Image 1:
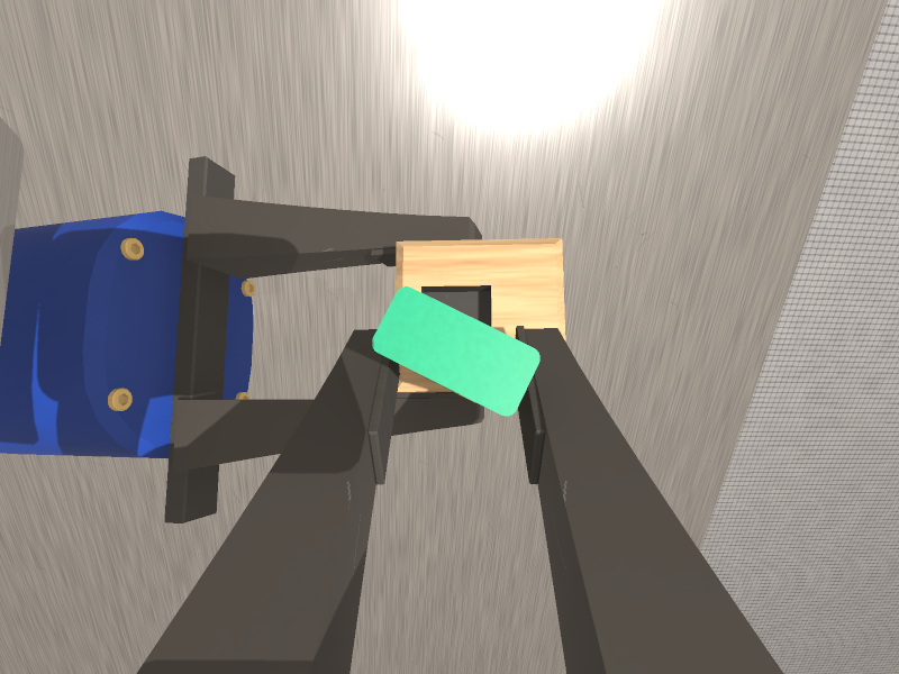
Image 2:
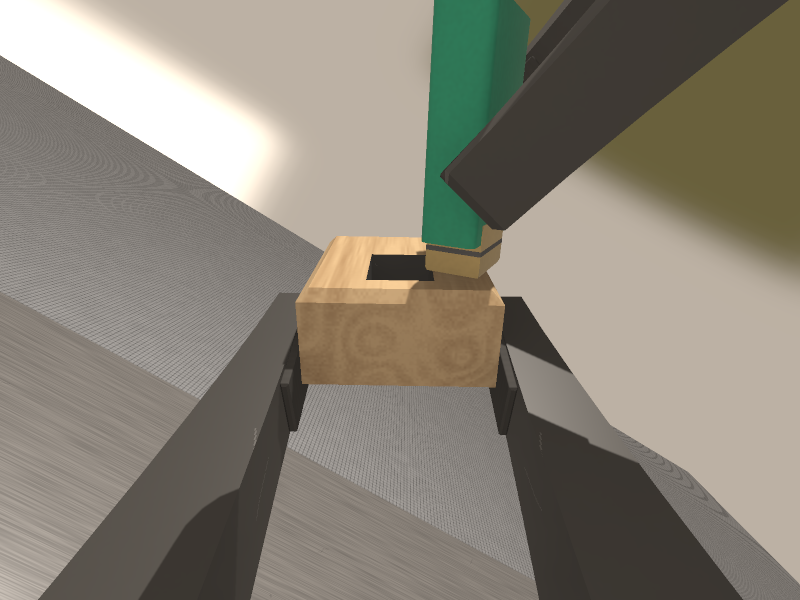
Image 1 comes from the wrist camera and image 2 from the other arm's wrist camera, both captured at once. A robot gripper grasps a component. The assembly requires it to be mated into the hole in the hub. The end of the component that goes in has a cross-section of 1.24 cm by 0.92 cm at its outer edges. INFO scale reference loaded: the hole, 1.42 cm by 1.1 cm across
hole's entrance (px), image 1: (456, 312)
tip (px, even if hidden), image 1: (455, 366)
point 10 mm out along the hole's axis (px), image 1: (454, 302)
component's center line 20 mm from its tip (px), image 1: (455, 360)
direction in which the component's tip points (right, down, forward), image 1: [0.01, 0.11, 0.99]
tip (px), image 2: (463, 265)
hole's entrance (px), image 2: (400, 266)
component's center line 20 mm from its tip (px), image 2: (474, 143)
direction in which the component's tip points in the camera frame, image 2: [-0.03, 0.93, 0.35]
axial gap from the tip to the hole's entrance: 0.4 mm
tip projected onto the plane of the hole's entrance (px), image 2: (463, 267)
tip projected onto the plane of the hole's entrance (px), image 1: (455, 367)

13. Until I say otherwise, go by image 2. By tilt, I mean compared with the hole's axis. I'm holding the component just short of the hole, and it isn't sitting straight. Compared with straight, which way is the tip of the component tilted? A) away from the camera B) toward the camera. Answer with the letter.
B

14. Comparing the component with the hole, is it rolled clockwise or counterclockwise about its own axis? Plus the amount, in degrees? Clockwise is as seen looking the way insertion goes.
27° clockwise

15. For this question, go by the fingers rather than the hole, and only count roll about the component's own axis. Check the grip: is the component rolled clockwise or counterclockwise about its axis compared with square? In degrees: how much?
27° clockwise

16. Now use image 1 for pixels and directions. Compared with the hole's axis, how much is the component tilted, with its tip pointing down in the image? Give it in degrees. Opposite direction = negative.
-1

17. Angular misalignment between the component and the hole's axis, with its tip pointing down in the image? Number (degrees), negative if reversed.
-1
